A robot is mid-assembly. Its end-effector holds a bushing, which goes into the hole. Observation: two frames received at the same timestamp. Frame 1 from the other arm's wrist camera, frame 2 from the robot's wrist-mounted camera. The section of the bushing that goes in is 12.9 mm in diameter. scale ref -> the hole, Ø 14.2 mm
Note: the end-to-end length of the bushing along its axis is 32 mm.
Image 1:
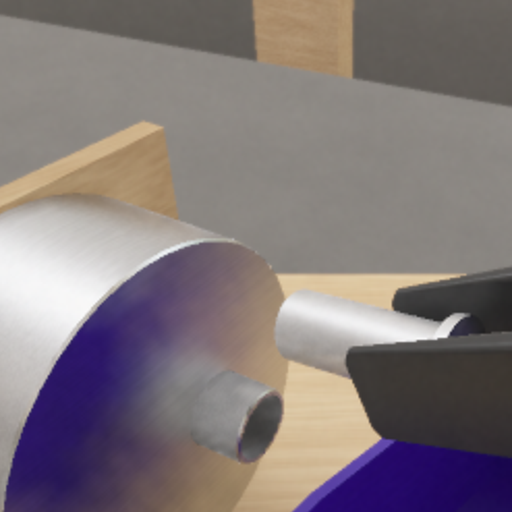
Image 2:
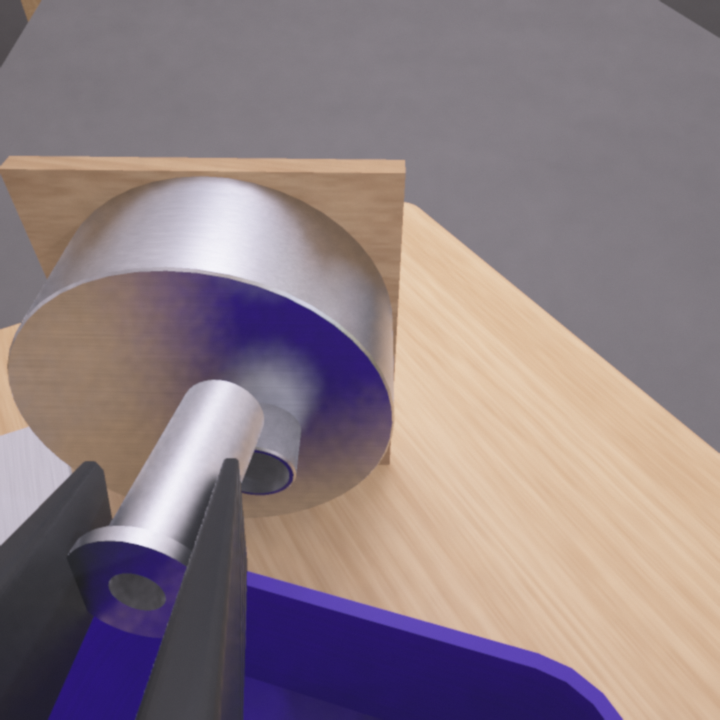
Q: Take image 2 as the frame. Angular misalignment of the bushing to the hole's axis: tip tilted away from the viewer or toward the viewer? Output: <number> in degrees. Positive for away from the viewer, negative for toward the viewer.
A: 9
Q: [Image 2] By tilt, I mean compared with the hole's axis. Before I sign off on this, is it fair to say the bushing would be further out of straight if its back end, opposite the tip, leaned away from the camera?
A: No
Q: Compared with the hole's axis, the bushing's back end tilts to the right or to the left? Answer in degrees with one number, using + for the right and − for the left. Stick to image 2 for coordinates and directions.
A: -8
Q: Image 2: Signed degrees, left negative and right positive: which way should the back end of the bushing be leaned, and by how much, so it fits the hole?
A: +8°
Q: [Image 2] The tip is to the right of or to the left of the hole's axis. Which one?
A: left
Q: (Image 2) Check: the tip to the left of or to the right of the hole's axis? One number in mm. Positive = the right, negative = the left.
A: -7.1
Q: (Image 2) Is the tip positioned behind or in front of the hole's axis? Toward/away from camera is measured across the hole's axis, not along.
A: in front
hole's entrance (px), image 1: (262, 427)
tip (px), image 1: (299, 325)
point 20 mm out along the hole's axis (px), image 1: (346, 463)
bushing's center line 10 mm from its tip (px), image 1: (345, 338)
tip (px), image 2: (223, 413)
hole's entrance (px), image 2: (253, 473)
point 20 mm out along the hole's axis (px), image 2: (238, 566)
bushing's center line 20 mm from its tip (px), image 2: (176, 510)
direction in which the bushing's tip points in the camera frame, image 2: [0.12, -0.56, 0.82]
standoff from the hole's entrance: 10.1 mm
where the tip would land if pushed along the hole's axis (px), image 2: (234, 367)
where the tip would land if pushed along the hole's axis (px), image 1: (251, 307)
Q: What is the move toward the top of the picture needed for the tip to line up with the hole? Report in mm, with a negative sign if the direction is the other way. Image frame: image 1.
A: -20.5
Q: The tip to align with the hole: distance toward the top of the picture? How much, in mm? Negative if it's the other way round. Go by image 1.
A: -20.5
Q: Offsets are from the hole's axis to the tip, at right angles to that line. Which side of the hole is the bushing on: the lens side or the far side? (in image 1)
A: the lens side
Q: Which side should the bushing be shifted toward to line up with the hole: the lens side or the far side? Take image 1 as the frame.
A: the far side
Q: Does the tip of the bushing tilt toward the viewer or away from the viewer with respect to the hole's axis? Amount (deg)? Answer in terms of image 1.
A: 12 degrees away
